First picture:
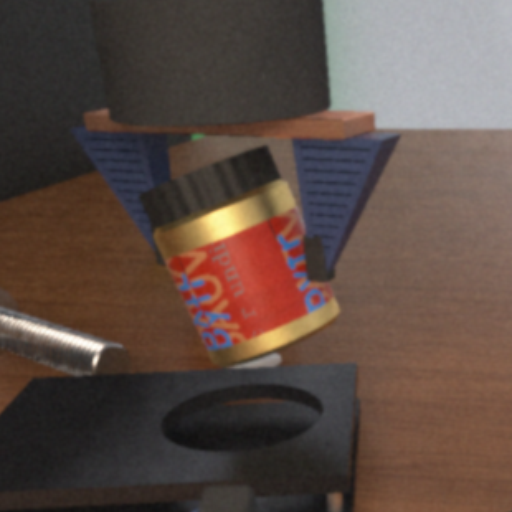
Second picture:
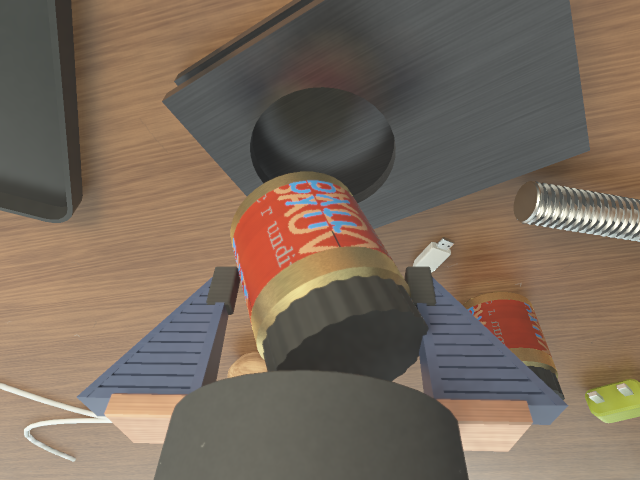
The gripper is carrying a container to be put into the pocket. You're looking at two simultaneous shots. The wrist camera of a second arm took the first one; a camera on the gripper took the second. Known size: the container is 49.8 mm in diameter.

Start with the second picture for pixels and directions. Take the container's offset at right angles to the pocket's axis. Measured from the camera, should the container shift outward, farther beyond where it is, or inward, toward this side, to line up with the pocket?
Inward
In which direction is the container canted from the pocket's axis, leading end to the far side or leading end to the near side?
Far side
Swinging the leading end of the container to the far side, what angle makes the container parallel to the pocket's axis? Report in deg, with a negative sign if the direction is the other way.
-5
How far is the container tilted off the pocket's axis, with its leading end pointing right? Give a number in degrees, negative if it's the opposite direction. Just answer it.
-20
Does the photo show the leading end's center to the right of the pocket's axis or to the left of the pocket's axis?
Left
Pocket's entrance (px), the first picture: x=243, y=415
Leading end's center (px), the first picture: x=278, y=340
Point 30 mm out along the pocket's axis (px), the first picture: x=232, y=338
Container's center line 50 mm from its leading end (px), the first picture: x=220, y=208
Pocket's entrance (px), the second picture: x=322, y=156
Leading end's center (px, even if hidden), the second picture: x=294, y=223
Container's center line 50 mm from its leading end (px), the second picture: x=337, y=325
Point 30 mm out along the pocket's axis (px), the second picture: x=319, y=205
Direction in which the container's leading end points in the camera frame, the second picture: [-0.31, -0.65, 0.69]
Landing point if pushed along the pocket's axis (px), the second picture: x=298, y=181
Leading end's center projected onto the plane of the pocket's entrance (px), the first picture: x=286, y=406
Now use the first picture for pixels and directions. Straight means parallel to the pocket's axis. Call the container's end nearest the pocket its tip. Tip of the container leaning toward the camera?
Yes
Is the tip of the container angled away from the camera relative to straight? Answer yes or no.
no
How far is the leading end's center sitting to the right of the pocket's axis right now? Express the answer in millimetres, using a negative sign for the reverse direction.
+16.2
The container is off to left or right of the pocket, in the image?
Right
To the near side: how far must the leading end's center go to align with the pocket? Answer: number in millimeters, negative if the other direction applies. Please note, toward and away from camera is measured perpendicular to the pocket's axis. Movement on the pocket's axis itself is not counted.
+3.5
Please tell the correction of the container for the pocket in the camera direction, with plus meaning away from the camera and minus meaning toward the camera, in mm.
-3.5 mm
